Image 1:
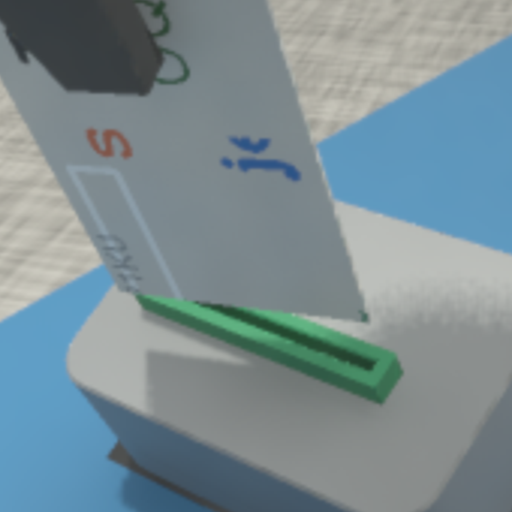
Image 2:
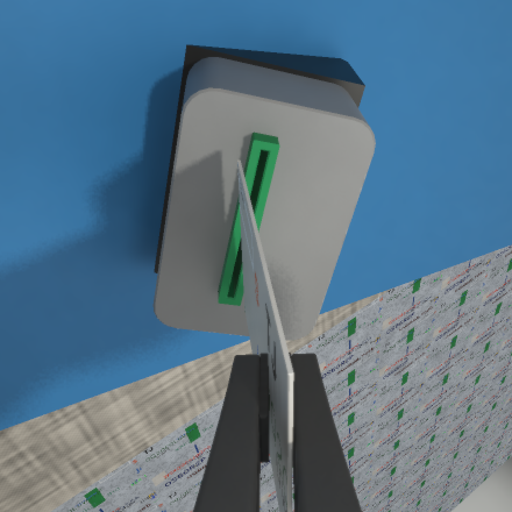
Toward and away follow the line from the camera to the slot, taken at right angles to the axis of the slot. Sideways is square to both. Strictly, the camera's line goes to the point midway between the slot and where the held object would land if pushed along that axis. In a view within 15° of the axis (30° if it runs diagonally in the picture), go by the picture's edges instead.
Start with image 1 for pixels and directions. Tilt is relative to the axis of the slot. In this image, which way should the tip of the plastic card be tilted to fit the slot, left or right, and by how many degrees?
Right, 3 degrees

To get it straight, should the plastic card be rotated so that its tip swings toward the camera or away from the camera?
Away from the camera

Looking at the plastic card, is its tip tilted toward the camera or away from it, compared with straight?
toward

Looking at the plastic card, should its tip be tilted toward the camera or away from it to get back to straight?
away

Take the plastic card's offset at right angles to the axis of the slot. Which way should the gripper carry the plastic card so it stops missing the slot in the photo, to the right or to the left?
It should carry it to the right.

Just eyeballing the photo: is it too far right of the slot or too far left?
It's too far left.

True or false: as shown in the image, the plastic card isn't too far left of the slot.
False

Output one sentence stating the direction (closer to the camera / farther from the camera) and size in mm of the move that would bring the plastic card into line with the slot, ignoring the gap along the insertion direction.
Move it 0.7 mm farther from the camera.

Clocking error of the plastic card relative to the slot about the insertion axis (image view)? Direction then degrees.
CCW 14 deg

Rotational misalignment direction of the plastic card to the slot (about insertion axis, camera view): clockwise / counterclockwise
counterclockwise

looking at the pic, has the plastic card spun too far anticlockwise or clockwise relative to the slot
anticlockwise
